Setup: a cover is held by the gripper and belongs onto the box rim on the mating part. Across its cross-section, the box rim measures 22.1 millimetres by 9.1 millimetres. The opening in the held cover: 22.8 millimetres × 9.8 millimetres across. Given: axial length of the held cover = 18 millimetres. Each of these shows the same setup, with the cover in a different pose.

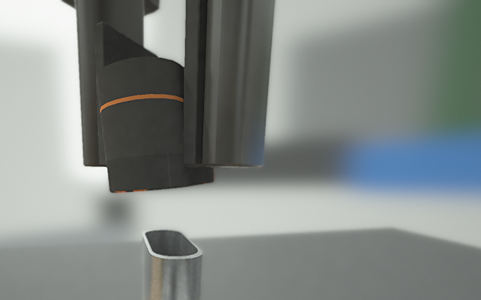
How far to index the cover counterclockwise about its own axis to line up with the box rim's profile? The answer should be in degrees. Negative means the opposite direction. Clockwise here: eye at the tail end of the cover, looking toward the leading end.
+36

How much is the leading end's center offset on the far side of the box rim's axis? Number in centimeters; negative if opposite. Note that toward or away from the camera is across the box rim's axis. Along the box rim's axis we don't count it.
+0.20

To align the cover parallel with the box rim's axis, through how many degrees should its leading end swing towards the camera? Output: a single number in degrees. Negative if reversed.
-2

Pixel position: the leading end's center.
(167, 187)

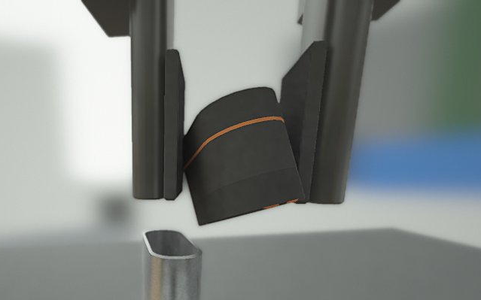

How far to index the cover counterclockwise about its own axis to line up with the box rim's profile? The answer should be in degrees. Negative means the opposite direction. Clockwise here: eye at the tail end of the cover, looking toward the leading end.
-1

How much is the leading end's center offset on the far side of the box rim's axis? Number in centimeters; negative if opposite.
+0.39

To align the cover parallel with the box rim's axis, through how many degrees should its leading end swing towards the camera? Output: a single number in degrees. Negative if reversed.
-12

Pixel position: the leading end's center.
(243, 215)

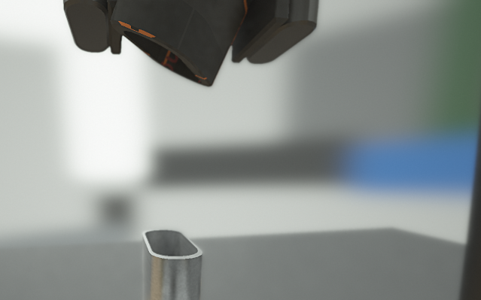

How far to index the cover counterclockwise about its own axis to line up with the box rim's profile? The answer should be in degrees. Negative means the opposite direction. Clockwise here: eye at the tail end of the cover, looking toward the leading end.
+30

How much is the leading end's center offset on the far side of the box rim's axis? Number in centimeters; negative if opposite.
+0.17

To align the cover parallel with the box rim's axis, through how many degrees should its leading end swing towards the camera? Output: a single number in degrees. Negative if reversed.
+11

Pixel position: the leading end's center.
(168, 61)

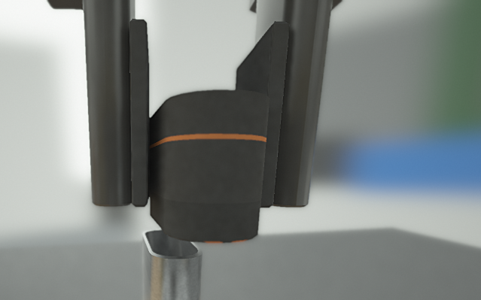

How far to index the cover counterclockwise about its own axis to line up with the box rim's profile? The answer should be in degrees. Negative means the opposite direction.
-2

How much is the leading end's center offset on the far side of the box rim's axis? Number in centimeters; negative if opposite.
-0.41

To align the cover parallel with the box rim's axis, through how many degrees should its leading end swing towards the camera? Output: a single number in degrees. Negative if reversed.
0

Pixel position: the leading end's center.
(195, 223)

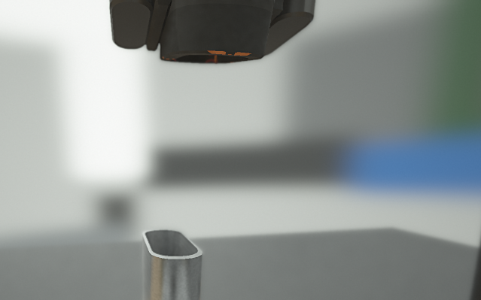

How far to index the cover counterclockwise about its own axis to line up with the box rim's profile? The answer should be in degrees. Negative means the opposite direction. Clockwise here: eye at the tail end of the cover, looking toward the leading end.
+2

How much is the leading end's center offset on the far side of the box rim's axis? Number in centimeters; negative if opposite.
+0.16

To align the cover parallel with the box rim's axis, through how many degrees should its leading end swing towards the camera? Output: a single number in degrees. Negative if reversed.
+16

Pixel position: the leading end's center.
(203, 60)

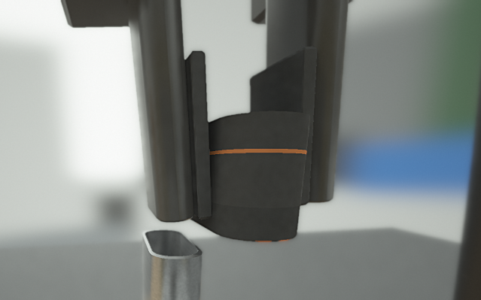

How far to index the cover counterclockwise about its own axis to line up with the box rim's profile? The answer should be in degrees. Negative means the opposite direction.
-4

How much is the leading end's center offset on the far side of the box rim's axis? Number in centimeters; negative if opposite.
+0.28

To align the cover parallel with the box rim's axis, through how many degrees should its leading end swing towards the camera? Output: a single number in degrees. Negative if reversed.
0

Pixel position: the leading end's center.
(233, 224)

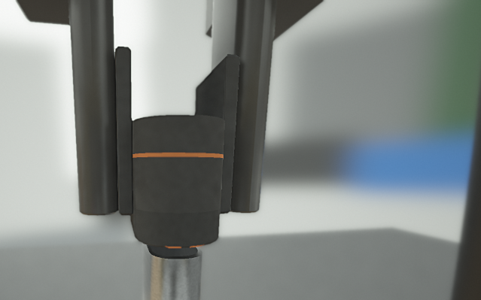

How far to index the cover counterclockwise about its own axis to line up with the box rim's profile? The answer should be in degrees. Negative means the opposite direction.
0

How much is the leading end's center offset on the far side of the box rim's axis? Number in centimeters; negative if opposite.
0.00

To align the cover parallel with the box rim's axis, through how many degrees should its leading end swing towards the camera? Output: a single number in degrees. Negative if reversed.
0

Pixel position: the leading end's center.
(168, 228)
